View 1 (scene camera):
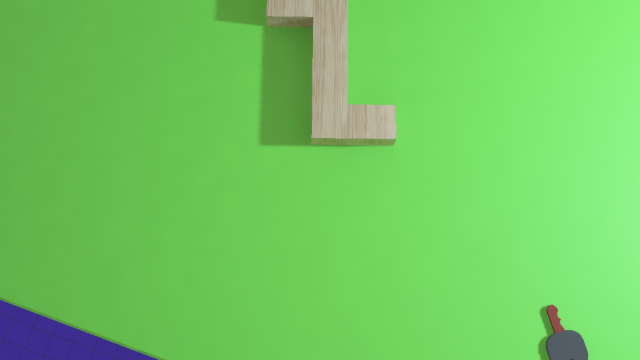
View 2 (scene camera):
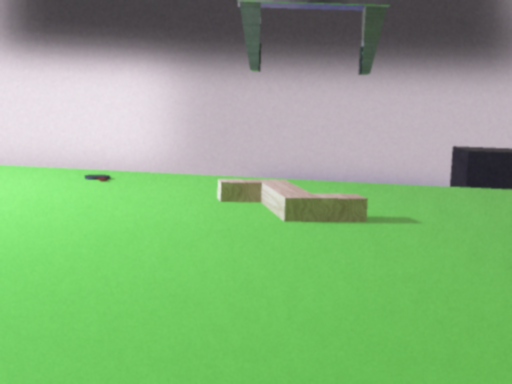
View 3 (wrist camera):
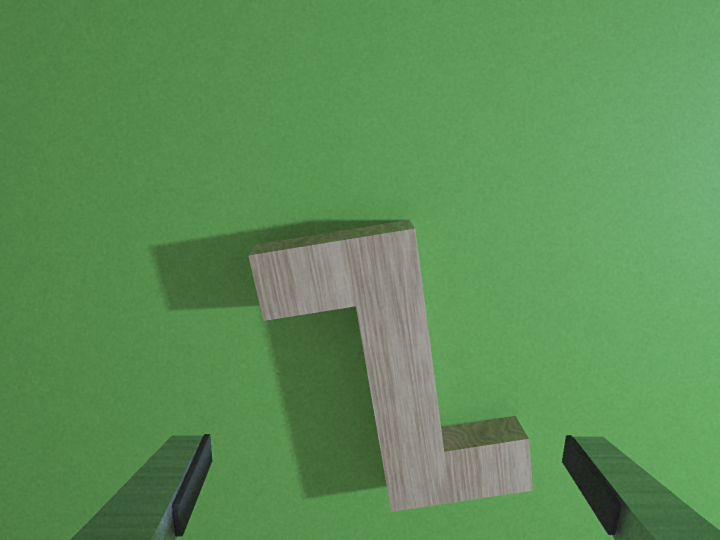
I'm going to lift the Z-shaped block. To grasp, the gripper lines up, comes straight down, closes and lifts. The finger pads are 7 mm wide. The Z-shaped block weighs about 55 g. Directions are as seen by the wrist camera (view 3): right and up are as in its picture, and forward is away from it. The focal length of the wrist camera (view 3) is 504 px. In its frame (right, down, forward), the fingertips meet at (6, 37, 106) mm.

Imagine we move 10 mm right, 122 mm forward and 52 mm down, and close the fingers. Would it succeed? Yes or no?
No
